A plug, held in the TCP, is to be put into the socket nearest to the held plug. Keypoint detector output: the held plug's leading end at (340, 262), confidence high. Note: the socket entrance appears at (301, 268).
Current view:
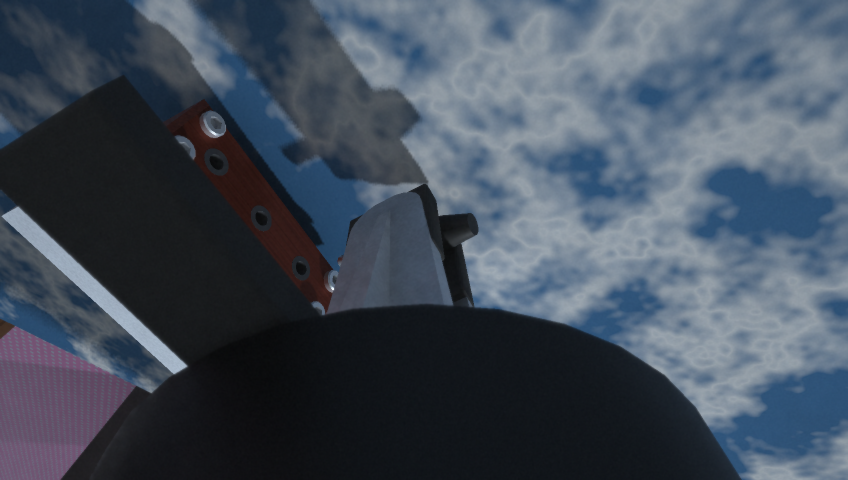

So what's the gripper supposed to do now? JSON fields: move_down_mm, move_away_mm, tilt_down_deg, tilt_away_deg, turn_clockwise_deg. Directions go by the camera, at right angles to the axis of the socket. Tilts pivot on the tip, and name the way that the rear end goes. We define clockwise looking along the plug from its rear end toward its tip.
{"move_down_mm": -1.4, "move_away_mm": -2.1, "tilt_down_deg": 1, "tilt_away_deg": 0, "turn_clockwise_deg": 0}
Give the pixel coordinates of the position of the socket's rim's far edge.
(305, 266)
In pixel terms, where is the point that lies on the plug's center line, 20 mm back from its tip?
(402, 244)
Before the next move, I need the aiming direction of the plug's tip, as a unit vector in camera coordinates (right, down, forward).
[-0.84, 0.24, 0.48]
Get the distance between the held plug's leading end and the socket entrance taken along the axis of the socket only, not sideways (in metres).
0.0119
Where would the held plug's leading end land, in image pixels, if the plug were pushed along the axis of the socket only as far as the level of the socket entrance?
(307, 271)
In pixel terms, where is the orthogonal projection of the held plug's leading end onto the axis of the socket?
(334, 258)
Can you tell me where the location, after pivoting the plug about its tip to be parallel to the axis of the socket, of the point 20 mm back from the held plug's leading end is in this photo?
(403, 245)
